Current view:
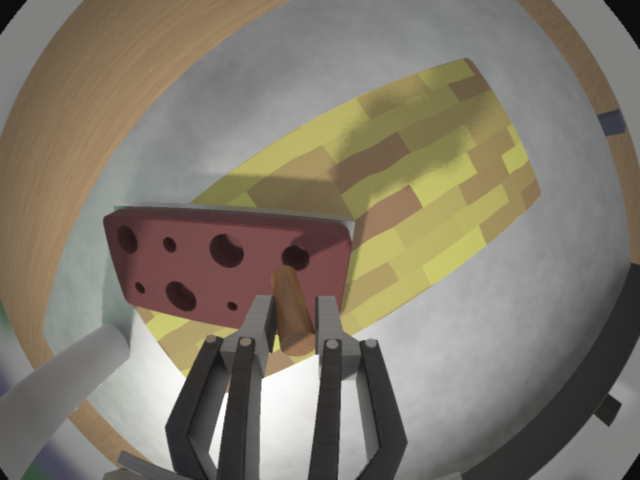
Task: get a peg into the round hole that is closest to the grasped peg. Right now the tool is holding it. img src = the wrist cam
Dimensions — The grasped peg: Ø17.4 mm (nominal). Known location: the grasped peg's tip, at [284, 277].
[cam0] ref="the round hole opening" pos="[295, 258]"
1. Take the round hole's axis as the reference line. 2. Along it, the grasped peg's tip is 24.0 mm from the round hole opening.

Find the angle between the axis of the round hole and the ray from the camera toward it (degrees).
28 deg
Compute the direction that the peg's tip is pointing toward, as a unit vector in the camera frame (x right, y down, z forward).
[-0.22, -0.43, 0.87]
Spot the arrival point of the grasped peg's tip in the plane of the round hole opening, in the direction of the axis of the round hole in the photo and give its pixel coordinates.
[289, 259]
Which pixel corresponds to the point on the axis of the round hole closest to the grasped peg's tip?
[291, 276]
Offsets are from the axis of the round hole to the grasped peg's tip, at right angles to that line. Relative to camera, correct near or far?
Near
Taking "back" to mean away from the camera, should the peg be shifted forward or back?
forward
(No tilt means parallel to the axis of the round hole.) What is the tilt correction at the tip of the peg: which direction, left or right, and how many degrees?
Right, 15°
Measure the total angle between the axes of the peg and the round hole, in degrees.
15 deg
